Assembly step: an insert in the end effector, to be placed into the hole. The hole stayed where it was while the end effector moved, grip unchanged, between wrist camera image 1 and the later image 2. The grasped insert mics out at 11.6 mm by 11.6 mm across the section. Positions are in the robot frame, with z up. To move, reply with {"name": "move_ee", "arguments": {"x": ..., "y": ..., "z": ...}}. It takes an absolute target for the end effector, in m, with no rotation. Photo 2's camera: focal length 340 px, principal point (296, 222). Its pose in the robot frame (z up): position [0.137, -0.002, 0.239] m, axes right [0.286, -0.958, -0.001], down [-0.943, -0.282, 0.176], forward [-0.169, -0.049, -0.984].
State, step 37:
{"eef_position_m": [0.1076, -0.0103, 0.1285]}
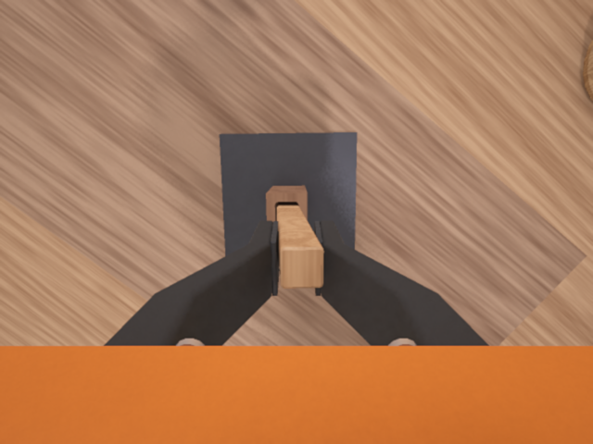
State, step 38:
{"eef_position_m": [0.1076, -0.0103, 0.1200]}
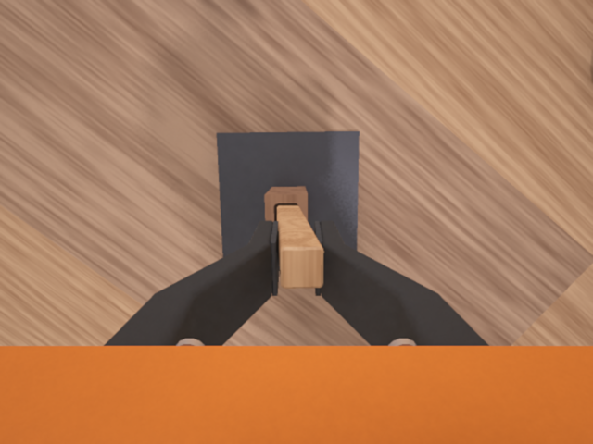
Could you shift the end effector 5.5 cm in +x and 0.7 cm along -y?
{"name": "move_ee", "arguments": {"x": 0.1626, "y": -0.0173, "z": 0.1200}}
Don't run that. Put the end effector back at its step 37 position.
{"name": "move_ee", "arguments": {"x": 0.1076, "y": -0.0103, "z": 0.1285}}
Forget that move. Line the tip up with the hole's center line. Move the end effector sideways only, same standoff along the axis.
{"name": "move_ee", "arguments": {"x": 0.1070, "y": -0.0093, "z": 0.1200}}
